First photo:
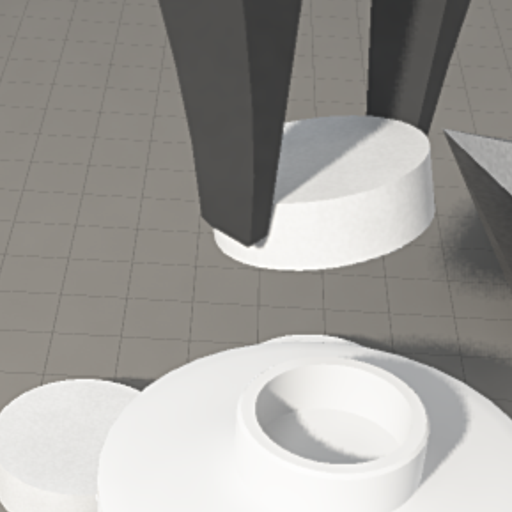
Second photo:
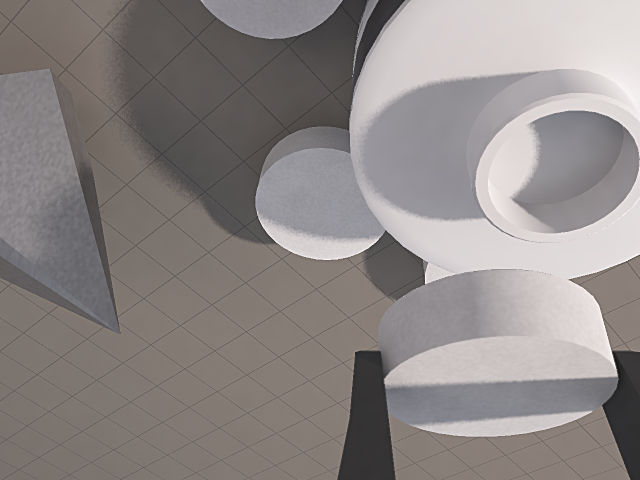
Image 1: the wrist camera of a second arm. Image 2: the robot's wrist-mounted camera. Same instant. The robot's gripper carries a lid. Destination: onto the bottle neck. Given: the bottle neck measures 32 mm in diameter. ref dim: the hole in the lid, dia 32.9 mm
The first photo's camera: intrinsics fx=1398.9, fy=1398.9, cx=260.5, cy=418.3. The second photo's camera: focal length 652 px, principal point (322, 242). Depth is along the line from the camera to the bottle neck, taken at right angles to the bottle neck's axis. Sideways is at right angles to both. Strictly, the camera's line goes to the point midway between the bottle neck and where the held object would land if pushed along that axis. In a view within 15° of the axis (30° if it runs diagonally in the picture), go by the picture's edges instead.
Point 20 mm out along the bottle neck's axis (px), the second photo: (590, 246)

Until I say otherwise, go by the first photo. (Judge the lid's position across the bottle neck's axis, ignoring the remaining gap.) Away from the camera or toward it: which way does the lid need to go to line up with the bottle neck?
toward
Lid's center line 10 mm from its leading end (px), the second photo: (493, 384)
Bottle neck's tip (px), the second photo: (562, 176)
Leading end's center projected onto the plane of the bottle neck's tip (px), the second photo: (470, 244)

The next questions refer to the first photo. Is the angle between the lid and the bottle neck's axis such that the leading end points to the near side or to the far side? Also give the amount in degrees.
Near side, 6°

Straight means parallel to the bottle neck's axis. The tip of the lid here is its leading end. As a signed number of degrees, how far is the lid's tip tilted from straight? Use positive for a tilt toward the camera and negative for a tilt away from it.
+6°
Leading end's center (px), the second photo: (485, 330)
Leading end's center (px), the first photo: (324, 221)

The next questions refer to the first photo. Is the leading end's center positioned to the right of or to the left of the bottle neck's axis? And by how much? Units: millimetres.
Left, 5 mm
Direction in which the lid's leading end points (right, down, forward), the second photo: [0.03, -0.79, 0.61]
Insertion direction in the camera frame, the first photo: [-0.06, 0.77, 0.63]
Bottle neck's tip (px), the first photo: (333, 412)
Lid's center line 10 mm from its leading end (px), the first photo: (317, 165)
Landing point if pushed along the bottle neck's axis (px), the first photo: (312, 335)

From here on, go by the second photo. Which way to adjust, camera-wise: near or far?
Near.

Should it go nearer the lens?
Yes
